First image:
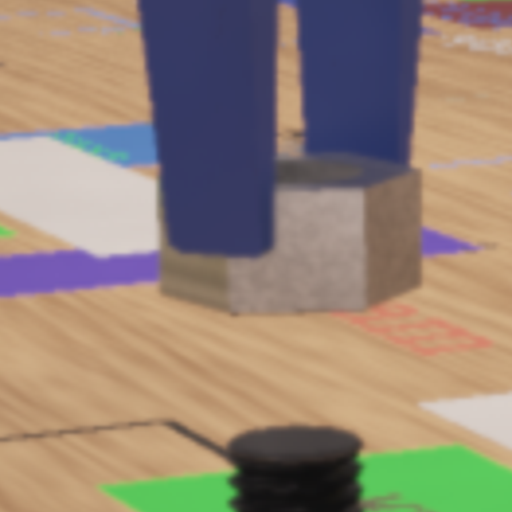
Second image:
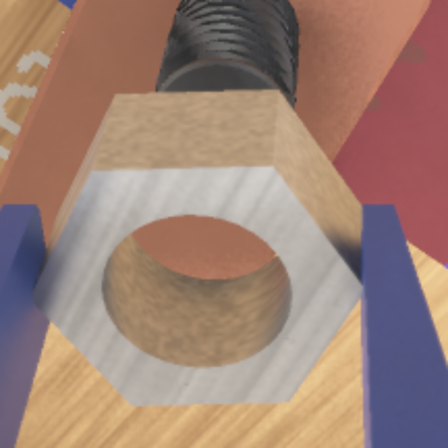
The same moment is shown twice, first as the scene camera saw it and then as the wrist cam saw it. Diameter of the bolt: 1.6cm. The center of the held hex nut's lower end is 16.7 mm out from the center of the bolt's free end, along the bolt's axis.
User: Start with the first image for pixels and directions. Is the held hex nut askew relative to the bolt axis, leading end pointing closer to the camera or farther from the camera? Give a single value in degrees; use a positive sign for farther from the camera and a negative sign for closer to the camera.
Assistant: 0
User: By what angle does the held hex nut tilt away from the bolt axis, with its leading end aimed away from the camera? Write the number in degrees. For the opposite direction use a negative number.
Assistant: 0
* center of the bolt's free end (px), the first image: (294, 439)
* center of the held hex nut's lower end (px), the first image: (291, 292)
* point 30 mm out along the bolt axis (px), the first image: (289, 175)
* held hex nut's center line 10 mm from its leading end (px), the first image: (289, 204)
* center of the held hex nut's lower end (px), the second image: (209, 209)
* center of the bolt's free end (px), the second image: (221, 126)
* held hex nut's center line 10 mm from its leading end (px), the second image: (200, 270)
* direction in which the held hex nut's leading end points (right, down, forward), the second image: [0.00, -0.59, 0.81]
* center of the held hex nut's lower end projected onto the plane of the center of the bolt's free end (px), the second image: (222, 125)
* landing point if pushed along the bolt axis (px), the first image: (294, 438)
